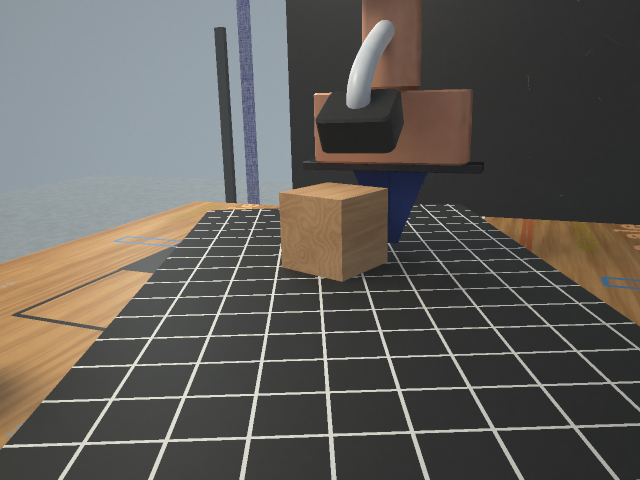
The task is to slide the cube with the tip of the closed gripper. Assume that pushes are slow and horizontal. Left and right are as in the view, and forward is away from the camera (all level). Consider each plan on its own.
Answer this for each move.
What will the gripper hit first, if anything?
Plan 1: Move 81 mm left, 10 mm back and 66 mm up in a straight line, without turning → The cube
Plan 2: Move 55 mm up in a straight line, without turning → Nothing
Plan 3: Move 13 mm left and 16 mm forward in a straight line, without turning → Nothing
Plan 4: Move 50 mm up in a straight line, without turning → Nothing
